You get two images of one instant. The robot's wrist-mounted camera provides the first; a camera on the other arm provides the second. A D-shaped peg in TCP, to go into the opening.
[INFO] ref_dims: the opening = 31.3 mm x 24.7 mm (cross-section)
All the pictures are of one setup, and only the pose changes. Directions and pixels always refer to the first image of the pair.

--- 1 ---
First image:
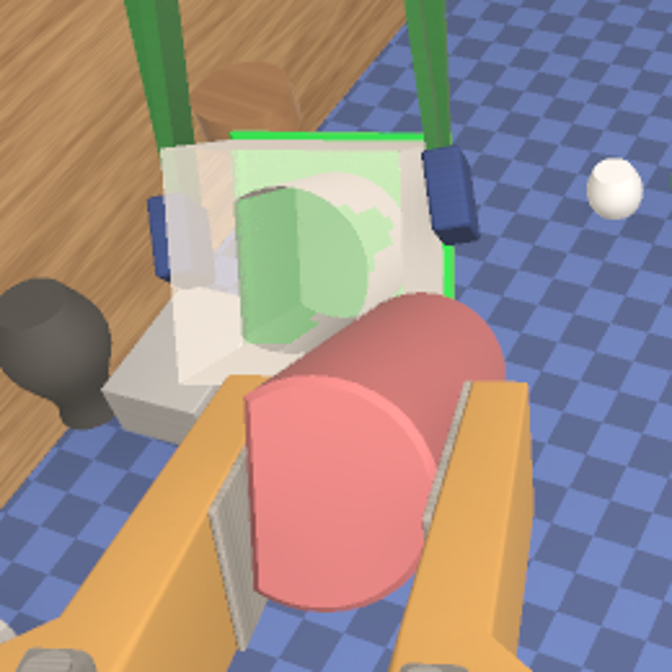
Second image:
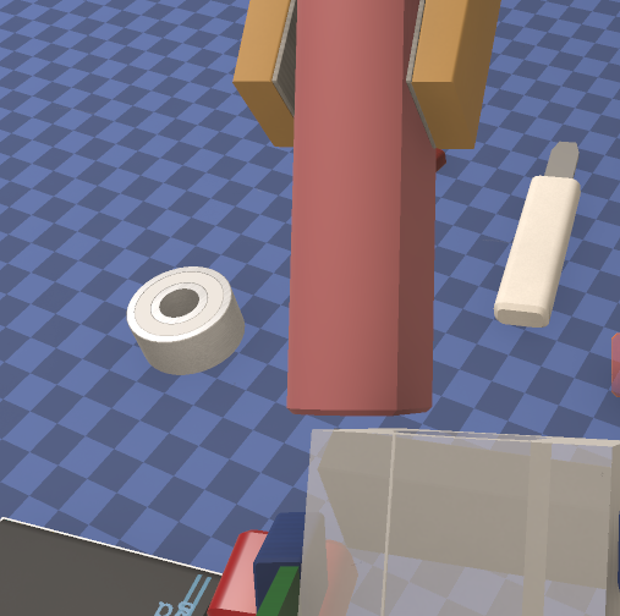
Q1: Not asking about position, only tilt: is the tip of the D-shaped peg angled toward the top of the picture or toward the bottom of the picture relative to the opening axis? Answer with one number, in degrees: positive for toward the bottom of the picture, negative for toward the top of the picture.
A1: 2
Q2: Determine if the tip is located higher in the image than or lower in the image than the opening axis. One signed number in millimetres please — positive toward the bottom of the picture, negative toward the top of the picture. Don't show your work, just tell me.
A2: 18.4
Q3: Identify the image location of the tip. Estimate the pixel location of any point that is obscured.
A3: (424, 373)
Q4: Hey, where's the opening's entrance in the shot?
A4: (285, 271)
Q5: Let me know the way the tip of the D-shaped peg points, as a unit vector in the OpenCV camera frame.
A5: [0.03, -0.22, 0.97]

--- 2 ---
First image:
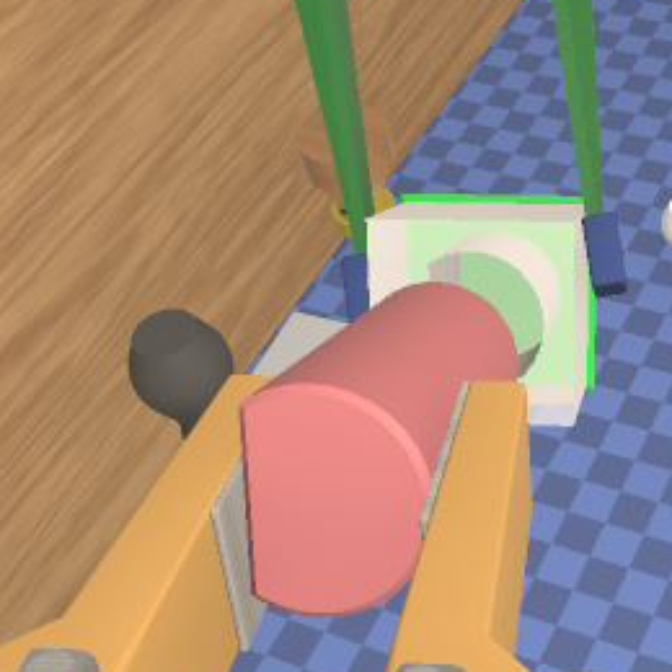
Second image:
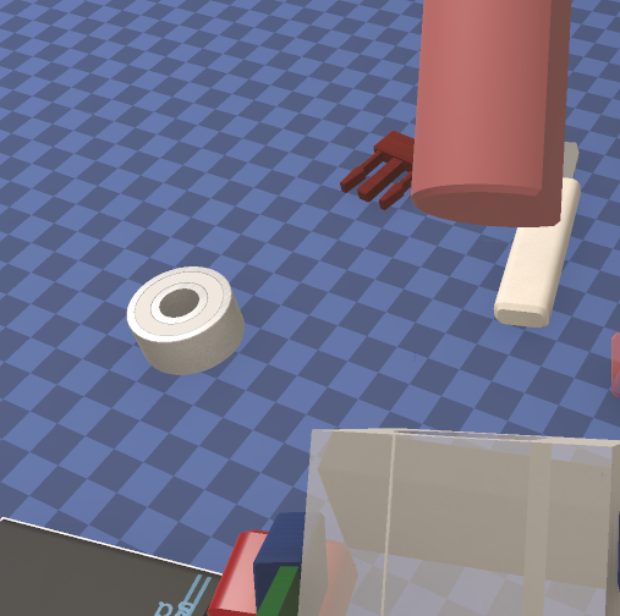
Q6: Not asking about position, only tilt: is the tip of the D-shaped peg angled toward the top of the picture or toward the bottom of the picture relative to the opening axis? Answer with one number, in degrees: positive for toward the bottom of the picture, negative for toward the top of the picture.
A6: 0
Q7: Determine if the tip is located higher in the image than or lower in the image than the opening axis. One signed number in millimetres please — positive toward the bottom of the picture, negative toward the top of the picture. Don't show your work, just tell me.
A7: 0.0
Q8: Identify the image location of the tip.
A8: (437, 362)
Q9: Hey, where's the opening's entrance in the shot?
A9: (471, 324)
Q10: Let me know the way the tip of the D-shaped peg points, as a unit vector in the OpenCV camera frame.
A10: [0.07, -0.26, 0.96]
